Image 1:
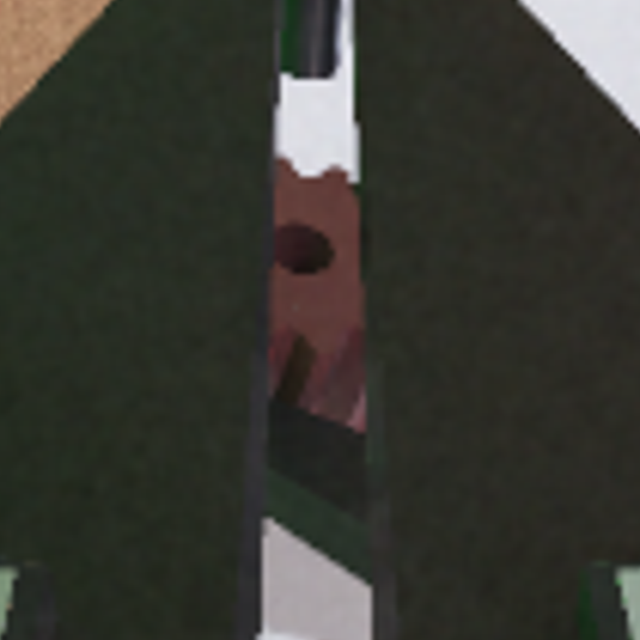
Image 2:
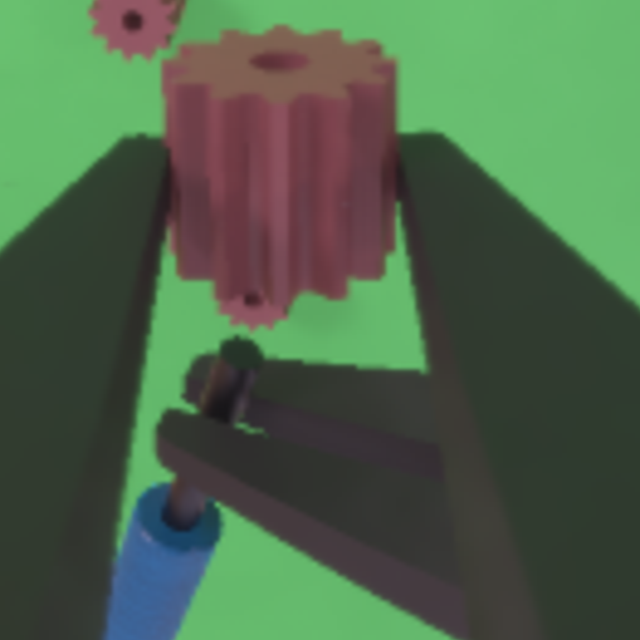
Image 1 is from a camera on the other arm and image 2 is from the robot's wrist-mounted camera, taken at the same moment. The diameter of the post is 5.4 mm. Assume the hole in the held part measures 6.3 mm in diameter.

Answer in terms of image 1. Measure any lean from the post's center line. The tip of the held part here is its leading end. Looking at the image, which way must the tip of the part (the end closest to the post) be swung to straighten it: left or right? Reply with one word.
left
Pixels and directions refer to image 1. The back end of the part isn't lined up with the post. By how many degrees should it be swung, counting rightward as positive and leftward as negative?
+10°
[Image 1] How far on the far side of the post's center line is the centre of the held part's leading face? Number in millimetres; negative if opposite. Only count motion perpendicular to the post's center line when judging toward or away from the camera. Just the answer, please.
-0.3
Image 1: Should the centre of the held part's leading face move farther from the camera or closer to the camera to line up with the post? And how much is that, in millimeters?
Farther, 0.3 mm
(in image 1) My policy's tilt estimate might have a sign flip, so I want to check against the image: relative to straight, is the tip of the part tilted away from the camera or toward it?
The tip is tilted toward the camera.
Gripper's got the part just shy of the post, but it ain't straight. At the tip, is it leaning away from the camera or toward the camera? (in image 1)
Toward
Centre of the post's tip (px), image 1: (308, 68)
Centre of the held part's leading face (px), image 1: (299, 248)
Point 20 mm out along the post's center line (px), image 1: (296, 269)
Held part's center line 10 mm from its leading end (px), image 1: (277, 316)
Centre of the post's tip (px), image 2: (241, 352)
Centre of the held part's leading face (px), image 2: (281, 251)
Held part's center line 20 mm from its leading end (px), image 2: (280, 79)
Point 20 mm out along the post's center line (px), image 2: (285, 233)
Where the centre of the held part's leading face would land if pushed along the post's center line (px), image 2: (243, 354)
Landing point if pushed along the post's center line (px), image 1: (310, 70)
